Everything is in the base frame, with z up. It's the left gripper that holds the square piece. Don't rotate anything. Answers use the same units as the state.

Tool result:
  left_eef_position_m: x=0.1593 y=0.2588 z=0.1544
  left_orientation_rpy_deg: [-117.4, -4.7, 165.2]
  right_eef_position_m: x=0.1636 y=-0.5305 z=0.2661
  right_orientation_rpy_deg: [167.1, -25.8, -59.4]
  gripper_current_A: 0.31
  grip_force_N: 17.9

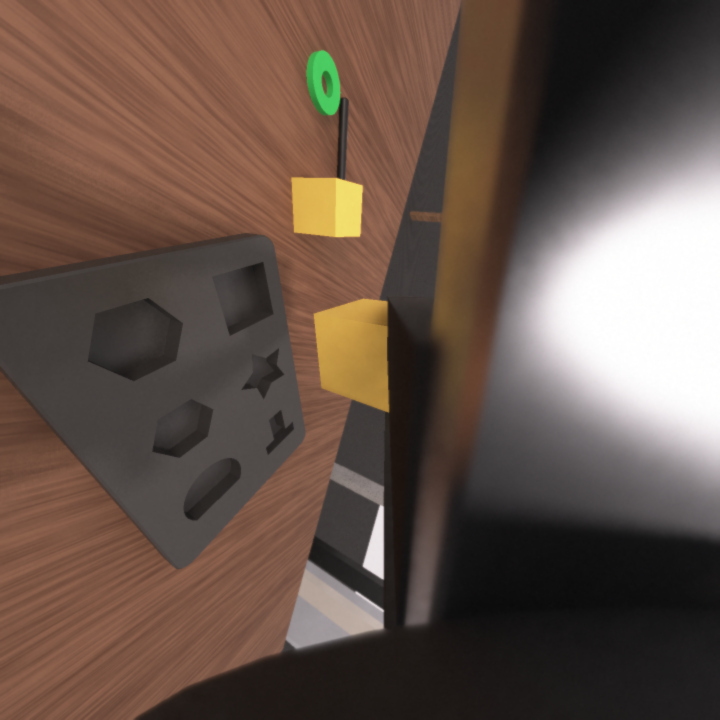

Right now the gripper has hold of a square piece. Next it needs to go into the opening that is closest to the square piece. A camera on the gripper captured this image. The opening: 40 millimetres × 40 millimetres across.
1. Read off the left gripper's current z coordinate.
0.1544 m
